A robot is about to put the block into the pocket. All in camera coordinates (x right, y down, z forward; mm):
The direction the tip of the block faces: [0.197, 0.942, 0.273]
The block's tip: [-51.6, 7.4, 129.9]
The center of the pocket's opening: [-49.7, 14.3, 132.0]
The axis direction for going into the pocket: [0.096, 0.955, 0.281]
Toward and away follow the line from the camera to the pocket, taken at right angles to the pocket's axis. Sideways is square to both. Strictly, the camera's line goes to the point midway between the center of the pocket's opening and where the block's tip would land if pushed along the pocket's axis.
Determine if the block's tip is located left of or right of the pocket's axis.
Left

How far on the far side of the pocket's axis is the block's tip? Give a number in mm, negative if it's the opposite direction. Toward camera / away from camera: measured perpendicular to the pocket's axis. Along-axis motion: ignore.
0

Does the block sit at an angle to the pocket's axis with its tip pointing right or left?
Right

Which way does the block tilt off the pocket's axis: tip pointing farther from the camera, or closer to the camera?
Closer
